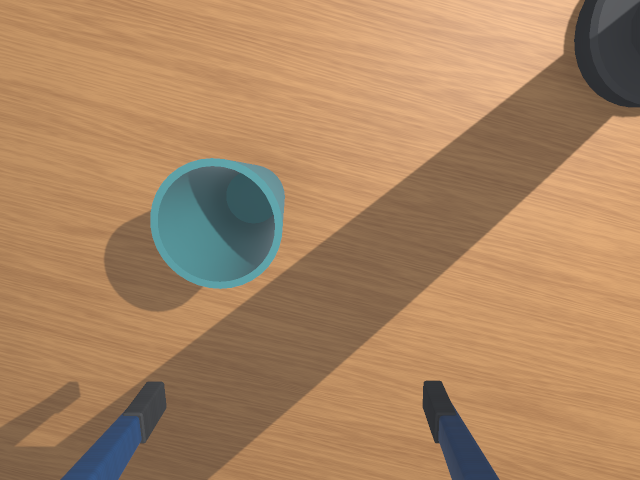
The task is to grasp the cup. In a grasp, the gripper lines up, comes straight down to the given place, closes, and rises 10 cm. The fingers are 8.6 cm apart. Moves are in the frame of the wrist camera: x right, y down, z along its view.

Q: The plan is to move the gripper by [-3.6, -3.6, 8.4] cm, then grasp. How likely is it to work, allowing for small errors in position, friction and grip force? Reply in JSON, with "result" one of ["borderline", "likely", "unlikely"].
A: {"result": "unlikely"}
